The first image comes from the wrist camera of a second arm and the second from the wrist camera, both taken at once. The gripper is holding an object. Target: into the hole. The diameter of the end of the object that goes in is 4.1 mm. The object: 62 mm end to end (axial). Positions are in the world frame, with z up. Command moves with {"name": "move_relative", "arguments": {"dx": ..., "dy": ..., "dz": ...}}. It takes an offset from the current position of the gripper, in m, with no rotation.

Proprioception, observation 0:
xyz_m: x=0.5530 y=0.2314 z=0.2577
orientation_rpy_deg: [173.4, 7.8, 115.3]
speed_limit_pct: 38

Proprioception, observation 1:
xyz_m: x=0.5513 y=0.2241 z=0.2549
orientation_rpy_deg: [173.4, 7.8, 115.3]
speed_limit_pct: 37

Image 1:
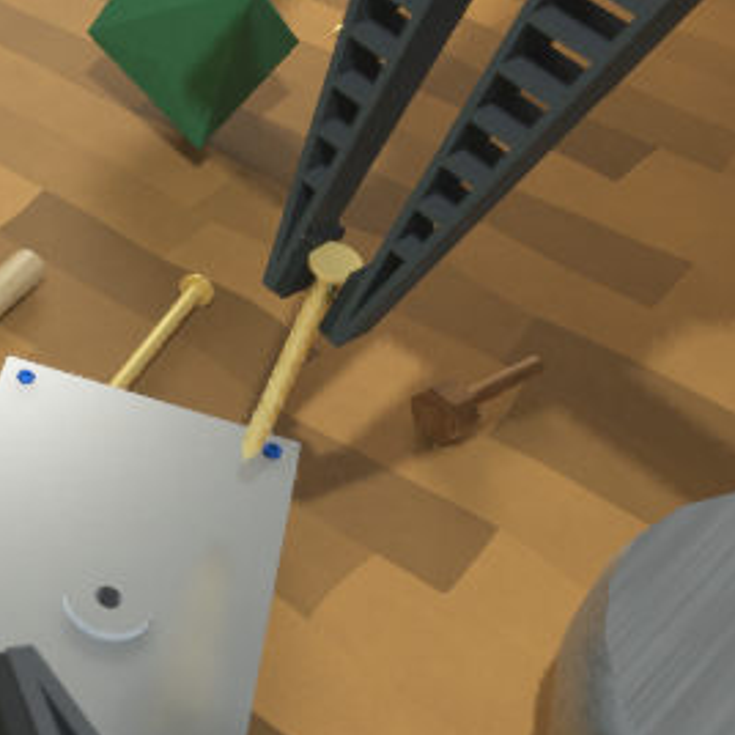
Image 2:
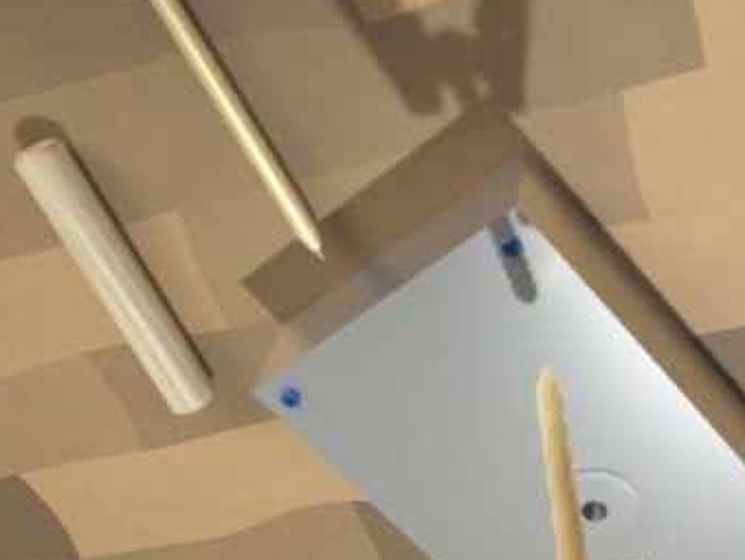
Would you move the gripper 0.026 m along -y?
{"name": "move_relative", "arguments": {"dx": 0.0000, "dy": -0.0260, "dz": 0.0000}}
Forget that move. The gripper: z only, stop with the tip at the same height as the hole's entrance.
{"name": "move_relative", "arguments": {"dx": 0.0000, "dy": 0.0000, "dz": -0.0098}}
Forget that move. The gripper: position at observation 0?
x=0.5530 y=0.2314 z=0.2577
